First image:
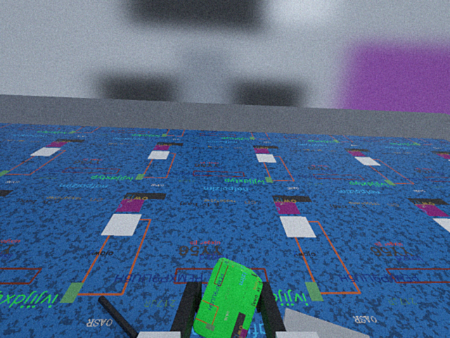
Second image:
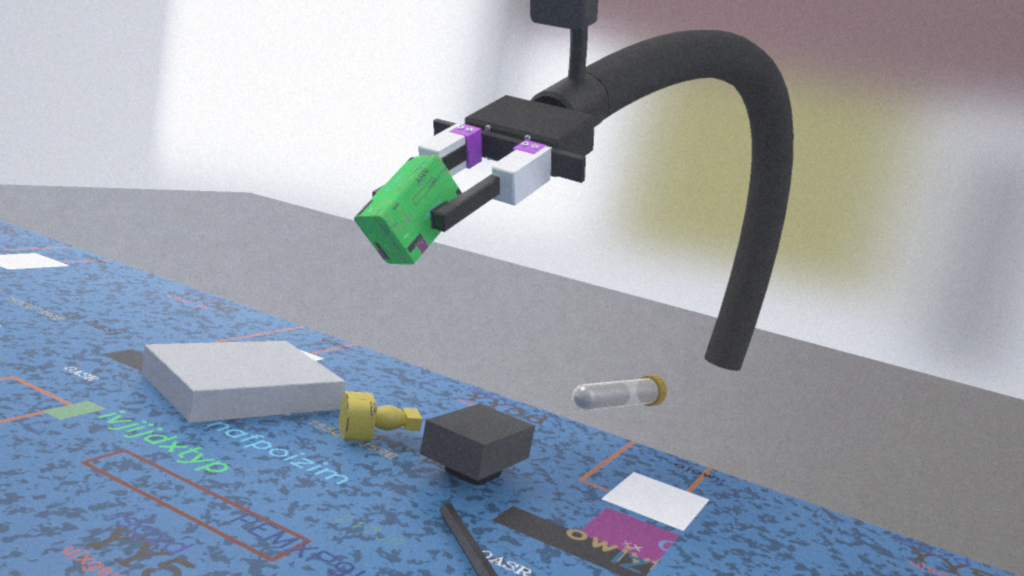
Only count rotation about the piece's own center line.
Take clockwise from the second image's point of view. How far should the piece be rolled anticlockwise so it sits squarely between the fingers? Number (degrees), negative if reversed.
-21
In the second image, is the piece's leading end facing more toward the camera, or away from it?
Toward
